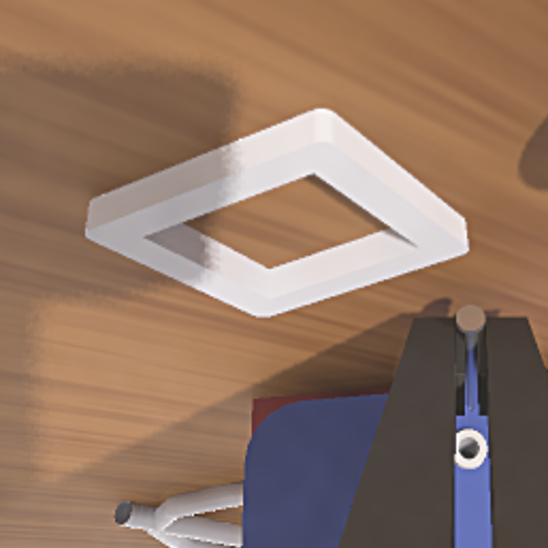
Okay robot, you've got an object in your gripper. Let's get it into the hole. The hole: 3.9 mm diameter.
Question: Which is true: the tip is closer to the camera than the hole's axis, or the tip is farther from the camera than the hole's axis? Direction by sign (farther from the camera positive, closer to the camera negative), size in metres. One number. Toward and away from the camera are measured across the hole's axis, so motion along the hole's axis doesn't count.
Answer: 0.0030
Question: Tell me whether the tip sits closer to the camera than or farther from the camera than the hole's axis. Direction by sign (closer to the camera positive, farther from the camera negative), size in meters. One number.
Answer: -0.0030
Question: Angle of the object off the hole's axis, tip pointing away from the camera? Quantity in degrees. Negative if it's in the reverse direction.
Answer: -10.1
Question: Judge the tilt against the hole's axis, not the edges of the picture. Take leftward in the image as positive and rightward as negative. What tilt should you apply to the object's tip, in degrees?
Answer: 6.7°
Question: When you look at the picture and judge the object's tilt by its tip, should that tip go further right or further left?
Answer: The tip should go further left.
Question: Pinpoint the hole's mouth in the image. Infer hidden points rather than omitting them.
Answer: (468, 448)
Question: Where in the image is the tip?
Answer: (471, 411)
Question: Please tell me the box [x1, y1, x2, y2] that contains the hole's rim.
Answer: [458, 437, 479, 459]
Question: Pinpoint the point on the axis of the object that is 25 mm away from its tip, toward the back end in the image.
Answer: (470, 332)
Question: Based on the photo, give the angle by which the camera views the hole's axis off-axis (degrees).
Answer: 14.7°
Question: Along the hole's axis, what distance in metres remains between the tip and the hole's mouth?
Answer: Can't tell exactly when looking along the axis: probably 0.0000 to 0.0150 m. A side view would settle it.
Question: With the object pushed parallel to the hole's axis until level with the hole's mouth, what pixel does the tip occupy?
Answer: (467, 430)
